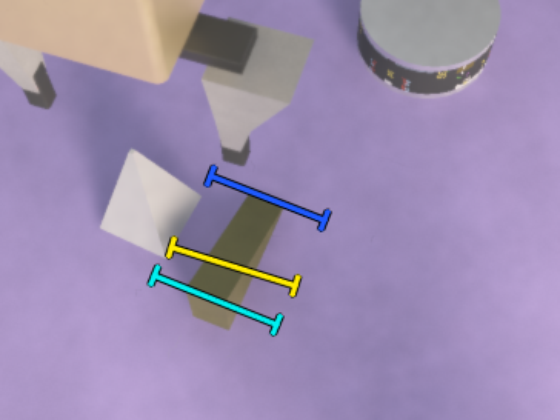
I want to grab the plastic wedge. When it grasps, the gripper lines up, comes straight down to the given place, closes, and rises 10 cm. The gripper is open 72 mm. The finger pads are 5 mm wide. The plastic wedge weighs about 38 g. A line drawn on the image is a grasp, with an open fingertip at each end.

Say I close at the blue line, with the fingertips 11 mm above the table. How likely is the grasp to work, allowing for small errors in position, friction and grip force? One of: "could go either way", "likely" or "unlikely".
unlikely
